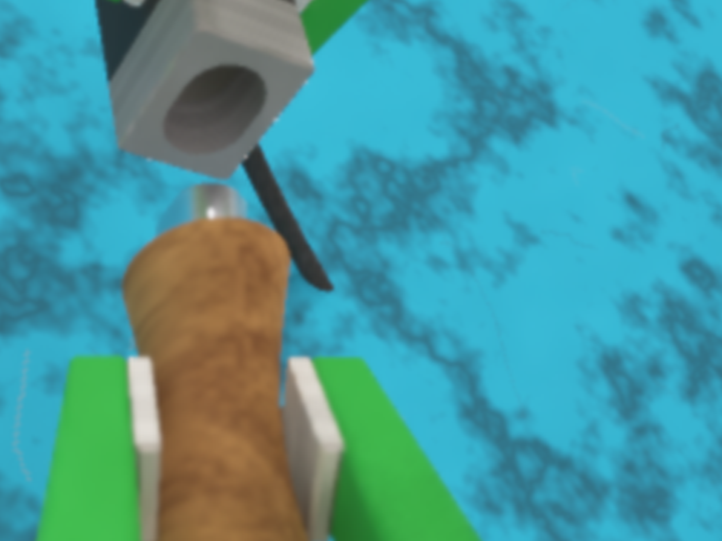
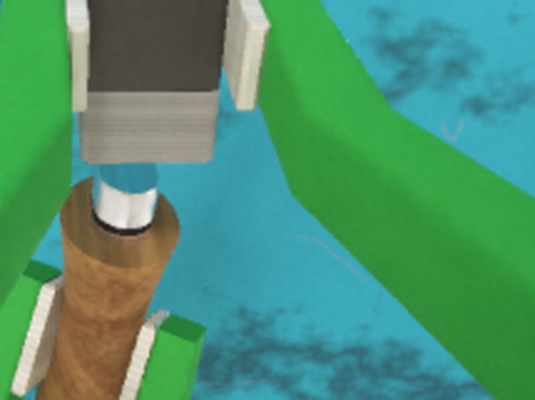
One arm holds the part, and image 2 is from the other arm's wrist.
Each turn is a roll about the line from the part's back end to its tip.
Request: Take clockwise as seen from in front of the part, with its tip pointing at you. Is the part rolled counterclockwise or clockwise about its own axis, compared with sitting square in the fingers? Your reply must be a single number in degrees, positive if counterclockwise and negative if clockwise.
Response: +25.6

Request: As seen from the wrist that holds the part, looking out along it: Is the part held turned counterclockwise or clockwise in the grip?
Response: clockwise

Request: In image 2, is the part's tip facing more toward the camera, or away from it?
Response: toward
